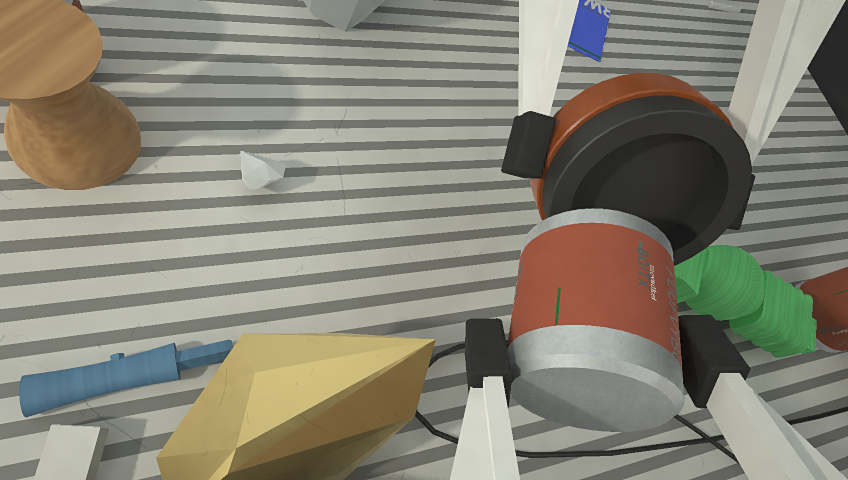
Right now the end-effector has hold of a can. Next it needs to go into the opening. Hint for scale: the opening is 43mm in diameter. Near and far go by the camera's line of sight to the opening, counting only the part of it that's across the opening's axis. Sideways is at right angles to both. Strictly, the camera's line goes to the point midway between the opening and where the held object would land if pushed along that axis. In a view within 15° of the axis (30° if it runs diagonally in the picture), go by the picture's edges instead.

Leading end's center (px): (593, 251)
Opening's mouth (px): (647, 203)
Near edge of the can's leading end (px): (566, 211)
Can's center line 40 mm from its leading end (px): (588, 385)
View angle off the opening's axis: 40°
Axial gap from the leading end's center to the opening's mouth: 8 mm
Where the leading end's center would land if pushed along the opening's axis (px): (586, 234)
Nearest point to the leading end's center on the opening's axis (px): (658, 219)
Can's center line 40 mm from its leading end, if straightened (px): (644, 364)

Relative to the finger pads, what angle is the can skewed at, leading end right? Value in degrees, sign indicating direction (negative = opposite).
+14

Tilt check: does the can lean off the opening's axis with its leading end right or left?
Right

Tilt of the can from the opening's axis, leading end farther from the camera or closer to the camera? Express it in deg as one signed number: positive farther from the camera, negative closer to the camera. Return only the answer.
-5
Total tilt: 21°
